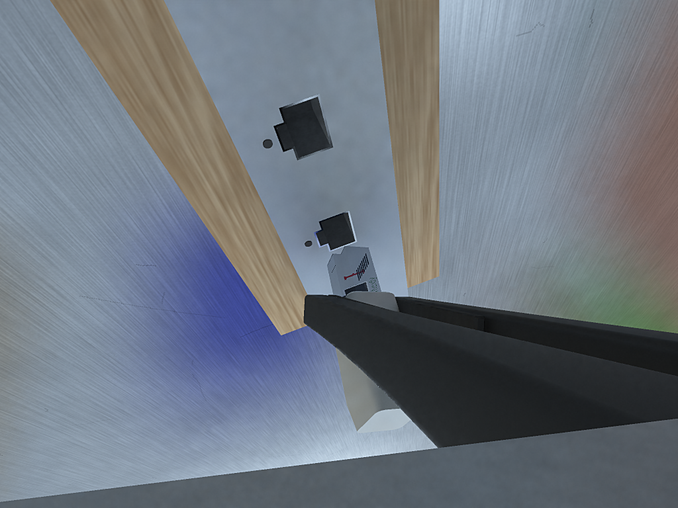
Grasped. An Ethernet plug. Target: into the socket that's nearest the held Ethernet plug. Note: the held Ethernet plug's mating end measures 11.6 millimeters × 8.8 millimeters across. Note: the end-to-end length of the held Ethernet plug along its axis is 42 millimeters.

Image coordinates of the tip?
(349, 260)
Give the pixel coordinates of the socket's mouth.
(338, 232)
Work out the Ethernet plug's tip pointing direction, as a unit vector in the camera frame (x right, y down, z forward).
[-0.18, -0.77, 0.61]
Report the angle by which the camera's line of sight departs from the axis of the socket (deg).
49.9 degrees
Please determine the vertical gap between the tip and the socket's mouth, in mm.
7.1 mm
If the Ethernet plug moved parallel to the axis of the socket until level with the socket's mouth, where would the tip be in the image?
(341, 240)
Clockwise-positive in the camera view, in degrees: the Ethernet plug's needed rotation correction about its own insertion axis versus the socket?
-29.1°
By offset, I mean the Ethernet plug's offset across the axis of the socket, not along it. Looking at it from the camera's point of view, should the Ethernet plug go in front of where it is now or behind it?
front
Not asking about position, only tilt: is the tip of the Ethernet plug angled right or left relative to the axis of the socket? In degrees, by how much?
right, 6.7 degrees
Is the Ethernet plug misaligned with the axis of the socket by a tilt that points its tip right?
yes
